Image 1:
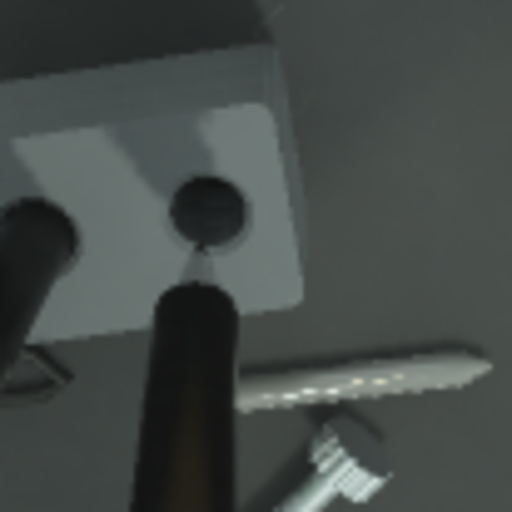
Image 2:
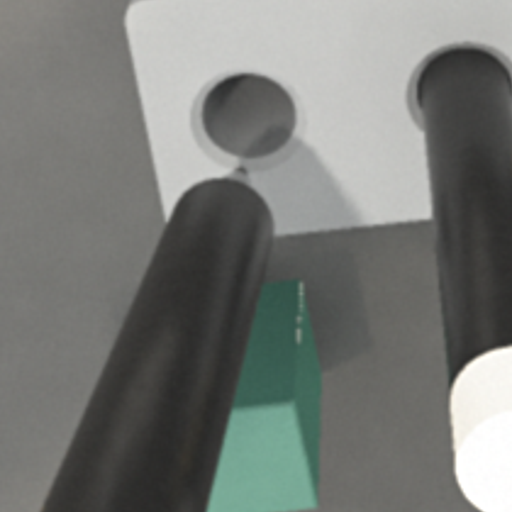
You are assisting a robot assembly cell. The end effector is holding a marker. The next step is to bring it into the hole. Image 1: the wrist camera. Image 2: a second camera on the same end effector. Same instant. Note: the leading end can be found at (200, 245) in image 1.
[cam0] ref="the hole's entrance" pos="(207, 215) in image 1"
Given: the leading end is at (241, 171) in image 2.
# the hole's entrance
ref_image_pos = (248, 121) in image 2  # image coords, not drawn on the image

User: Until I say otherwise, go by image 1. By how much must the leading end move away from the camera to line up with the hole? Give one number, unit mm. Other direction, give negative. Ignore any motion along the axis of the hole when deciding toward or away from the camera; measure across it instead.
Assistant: 0.2
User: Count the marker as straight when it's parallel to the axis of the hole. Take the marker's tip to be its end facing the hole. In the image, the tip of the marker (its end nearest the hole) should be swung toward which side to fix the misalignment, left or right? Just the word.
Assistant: right
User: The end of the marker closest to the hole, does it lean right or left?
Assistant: It leans left.
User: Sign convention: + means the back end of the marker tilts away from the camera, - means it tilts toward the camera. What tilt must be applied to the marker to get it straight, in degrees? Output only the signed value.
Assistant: -9
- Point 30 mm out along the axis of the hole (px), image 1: (194, 272)
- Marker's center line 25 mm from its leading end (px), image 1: (195, 318)
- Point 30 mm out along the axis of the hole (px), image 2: (235, 211)
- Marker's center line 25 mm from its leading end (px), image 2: (221, 230)
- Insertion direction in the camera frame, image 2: [0.04, -0.34, 0.94]
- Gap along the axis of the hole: 17.2 mm
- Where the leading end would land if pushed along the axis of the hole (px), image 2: (248, 122)
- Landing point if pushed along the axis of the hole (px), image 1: (207, 214)
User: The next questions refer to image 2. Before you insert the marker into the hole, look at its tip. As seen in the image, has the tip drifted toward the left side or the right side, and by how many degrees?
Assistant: The right side, 4 degrees
